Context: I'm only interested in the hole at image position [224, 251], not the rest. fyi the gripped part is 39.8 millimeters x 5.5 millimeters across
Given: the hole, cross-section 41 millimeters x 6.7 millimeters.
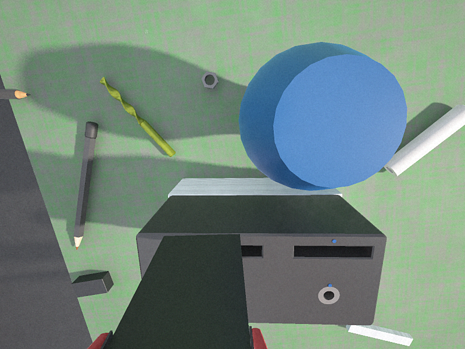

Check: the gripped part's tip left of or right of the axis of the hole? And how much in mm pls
left, 13.0 mm
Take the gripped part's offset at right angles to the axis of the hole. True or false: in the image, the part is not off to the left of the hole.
False
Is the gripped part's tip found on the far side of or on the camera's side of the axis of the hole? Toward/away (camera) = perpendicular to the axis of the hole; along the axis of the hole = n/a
camera's side
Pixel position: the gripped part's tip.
(202, 239)
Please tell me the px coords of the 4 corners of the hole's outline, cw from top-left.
(186, 245), (262, 246), (262, 257), (187, 256)
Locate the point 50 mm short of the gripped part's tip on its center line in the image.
(186, 319)
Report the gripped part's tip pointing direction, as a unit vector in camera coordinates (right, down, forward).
[-0.02, -0.26, 0.97]
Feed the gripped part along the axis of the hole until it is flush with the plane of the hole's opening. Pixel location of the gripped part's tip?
(203, 236)
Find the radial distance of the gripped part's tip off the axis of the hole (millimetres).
14.4 mm
